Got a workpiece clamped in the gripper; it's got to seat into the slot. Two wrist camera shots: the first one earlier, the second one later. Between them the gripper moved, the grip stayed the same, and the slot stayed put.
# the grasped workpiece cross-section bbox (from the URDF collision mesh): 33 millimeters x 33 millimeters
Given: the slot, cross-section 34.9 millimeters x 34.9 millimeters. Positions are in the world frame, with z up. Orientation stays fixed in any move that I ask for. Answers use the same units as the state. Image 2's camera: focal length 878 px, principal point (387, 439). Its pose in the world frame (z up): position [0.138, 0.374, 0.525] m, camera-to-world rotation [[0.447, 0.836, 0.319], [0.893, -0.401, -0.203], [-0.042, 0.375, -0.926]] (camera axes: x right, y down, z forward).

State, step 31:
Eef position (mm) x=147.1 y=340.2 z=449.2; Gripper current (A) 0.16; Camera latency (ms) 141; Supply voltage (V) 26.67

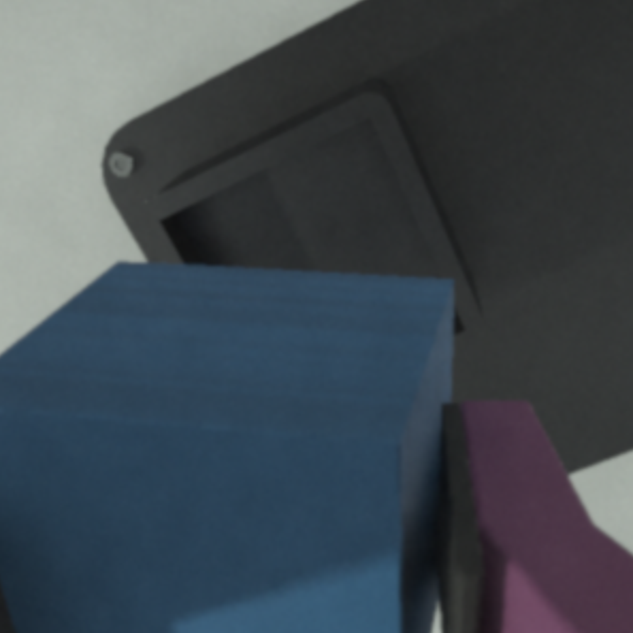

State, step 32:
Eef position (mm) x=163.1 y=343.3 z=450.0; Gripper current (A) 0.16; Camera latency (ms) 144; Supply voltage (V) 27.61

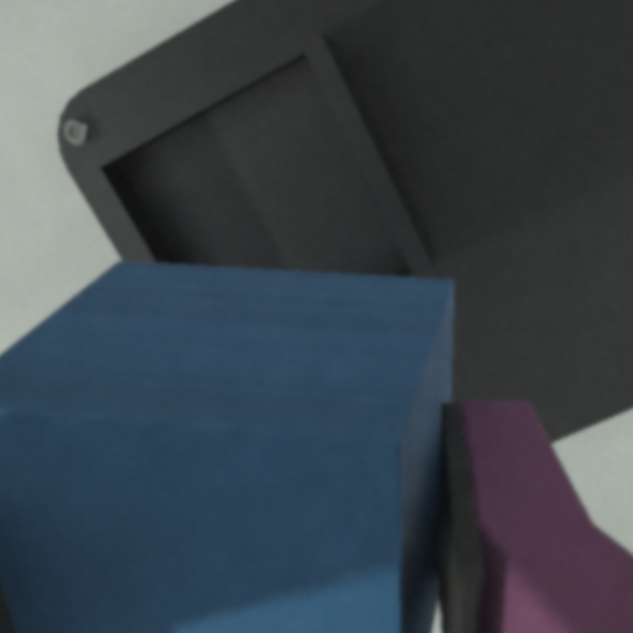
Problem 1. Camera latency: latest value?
144 ms
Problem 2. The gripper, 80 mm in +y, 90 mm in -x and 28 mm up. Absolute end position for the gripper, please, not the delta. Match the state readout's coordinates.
x=73.1 y=423.3 z=478.0
